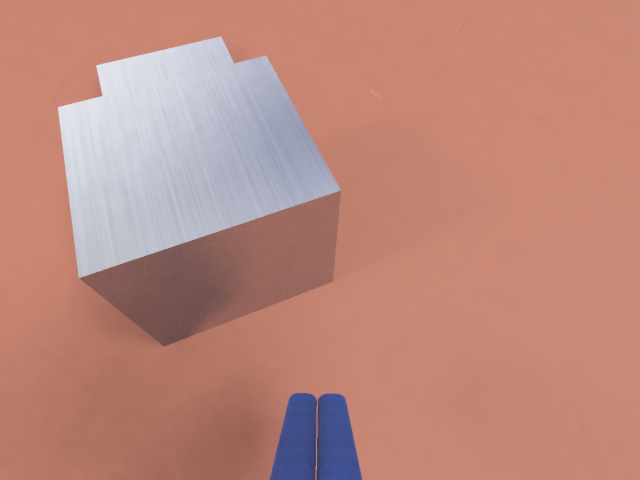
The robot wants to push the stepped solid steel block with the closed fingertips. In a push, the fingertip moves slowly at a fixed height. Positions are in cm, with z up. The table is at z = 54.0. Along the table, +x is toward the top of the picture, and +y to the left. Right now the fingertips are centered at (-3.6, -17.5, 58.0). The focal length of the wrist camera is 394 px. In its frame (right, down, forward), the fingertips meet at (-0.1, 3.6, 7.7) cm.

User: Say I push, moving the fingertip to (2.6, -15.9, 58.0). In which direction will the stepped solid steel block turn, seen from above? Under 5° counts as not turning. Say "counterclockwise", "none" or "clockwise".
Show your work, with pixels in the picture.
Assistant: The push goes from (317, 422) to (258, 173).
In the picture, it goes mostly up.
The center of mass is at (204, 180). Projected to the push's height, it's at (189, 139).
The push's line passes right of the center of mass.
Pushing up, right of the center of mass, turns it counterclockwise.
Answer: counterclockwise
